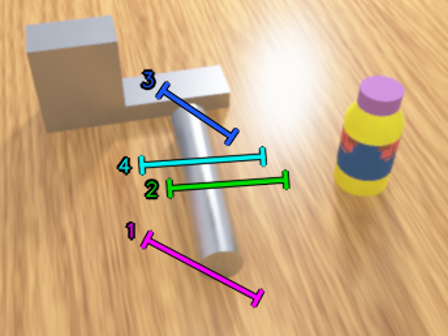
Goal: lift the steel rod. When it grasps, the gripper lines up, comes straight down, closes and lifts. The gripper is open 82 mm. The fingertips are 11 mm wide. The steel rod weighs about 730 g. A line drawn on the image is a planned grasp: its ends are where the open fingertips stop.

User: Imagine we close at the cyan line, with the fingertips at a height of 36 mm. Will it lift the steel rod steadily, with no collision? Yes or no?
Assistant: No
